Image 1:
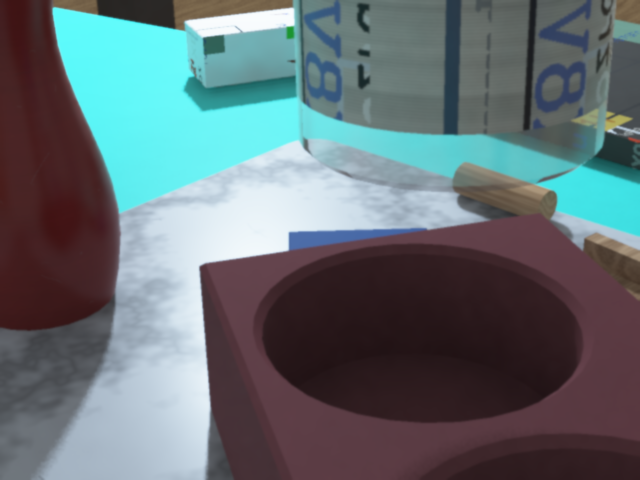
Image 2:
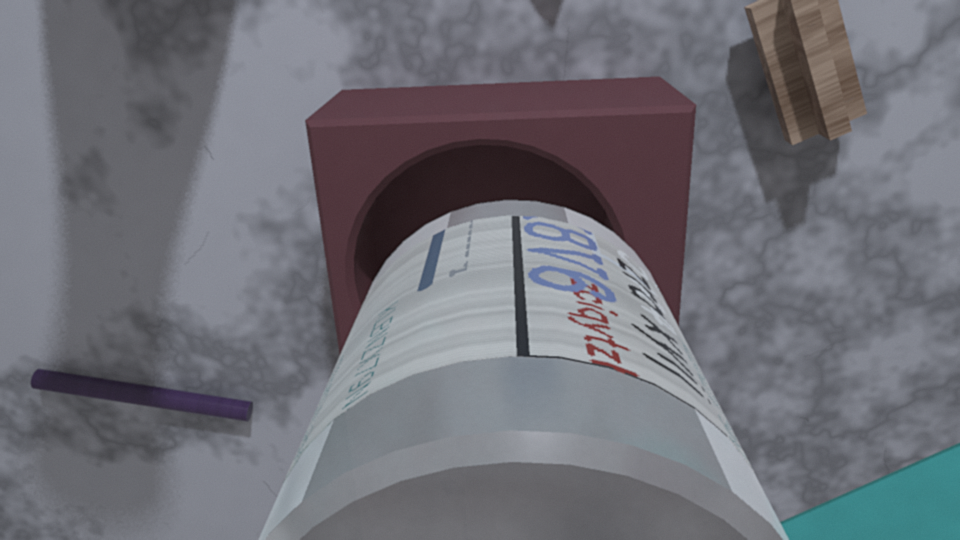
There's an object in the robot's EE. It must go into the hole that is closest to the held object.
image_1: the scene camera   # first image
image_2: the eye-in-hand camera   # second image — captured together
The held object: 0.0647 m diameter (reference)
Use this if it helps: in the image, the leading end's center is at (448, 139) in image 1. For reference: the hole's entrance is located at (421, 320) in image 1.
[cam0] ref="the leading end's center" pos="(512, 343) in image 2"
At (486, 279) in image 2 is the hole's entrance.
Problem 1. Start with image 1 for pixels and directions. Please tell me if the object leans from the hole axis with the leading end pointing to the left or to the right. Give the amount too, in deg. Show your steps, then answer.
Leading end at (448, 139)
20 mm back along its center line: (450, 48)
If it were straight, that would be at (451, 49)
The difference has a component of 1.4 px to the left
At about 4.86 px/mm, that's 1.4 / 4.86 = 0.3 mm
Its tail end leans asin(0.3 / 20) = 1° that way, so its leading end points to the right
=> 1° right

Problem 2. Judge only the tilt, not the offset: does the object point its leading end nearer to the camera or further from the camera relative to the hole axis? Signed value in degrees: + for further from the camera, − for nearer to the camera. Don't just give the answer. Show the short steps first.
If it were straight, the object would be seen about 69° from end-on
It's seen about 71° from end-on
Its tail end leans 71 - 69 = 2° further from the camera, so its leading end points nearer to the camera
=> -2

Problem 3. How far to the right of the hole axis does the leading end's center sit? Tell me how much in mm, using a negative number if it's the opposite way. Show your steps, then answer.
Leading end at (448, 139), hole at (421, 320)
Gap along the axis ≈ 41.8 mm
Pushed straight in, it lands at (442, 307)
Its miss has a component of 20.6 px to the right
Scale that way ≈ 4.36 px/mm
Offset = 20.6 / 4.36 = 4.7 mm
=> 4.7

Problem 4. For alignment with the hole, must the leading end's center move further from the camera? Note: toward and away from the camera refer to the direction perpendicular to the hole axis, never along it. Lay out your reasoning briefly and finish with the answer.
Image 1: leading end at (448, 139), hole at (421, 320)
Image 2: leading end at (512, 343), hole at (486, 279)
Let g be the gap along the axis, d the offset away from image 1's camera, and s the offset to the right in image 1
s ≈ 4.7 mm
In image 1 it looks 39.0 mm out along the axis: 0.85 g + 0.52 d - 0.01 s = 39.0
In image 2 it looks 13.5 mm out along the axis: 0.42 g - 0.87 d + 0.27 s = 13.5
Solving: g = 42.1 mm, d = 6.3 mm
=> No

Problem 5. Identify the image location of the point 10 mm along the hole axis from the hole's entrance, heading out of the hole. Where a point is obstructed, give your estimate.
(422, 282)

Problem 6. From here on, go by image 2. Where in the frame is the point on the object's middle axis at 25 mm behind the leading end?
(514, 408)

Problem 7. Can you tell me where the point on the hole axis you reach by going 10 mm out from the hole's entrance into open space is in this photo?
(485, 295)

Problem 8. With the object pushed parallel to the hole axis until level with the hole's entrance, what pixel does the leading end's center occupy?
(510, 264)
